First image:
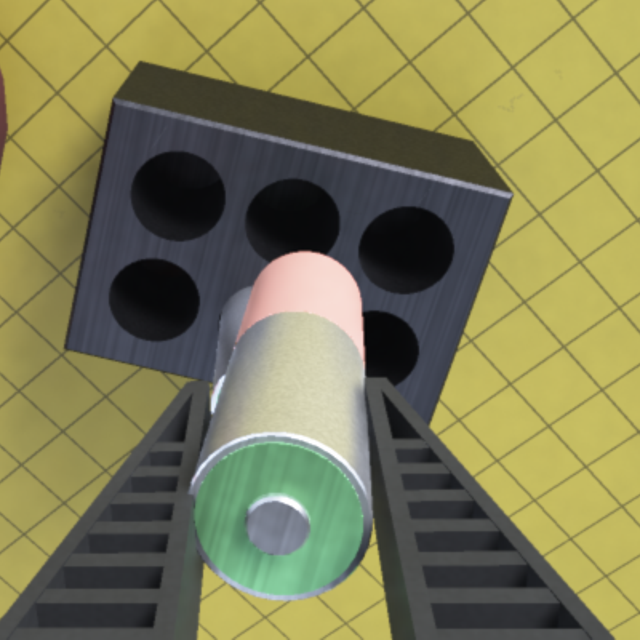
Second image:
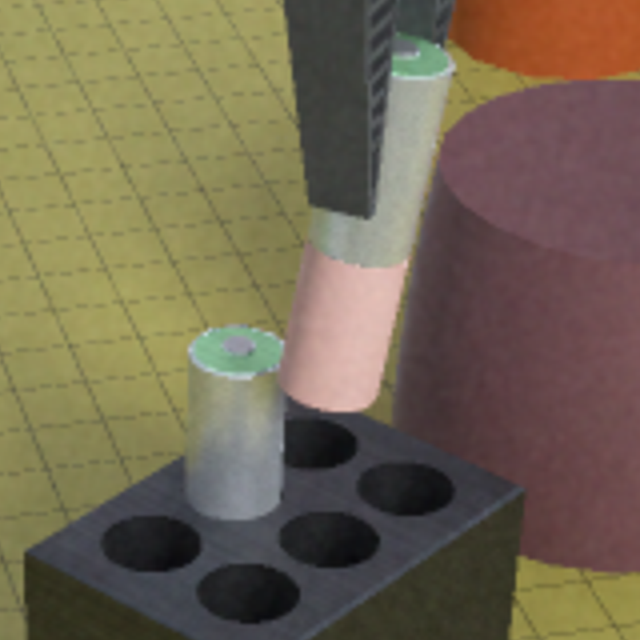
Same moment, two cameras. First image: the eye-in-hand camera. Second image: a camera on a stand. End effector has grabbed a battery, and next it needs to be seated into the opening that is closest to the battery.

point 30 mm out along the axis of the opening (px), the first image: (296, 286)
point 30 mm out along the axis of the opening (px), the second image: (337, 402)
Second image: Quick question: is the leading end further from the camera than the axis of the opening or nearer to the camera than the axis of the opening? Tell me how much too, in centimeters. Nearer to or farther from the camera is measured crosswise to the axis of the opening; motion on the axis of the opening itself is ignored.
0.07 cm nearer
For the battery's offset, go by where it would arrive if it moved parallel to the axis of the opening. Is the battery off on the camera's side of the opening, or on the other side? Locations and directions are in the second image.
the camera's side
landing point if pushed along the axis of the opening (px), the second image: (317, 540)
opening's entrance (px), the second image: (328, 539)
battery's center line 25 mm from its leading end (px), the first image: (298, 362)
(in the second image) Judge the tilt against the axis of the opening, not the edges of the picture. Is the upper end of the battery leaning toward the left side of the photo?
No
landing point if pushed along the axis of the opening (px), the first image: (299, 231)
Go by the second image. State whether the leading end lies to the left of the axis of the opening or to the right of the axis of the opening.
left
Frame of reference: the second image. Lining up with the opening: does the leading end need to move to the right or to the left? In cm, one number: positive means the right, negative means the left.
0.20
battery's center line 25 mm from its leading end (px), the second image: (354, 264)
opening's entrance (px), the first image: (292, 224)
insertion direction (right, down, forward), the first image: [0.05, -0.34, 0.94]
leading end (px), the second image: (327, 386)
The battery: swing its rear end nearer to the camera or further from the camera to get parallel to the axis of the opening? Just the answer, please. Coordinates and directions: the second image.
nearer
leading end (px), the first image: (305, 304)
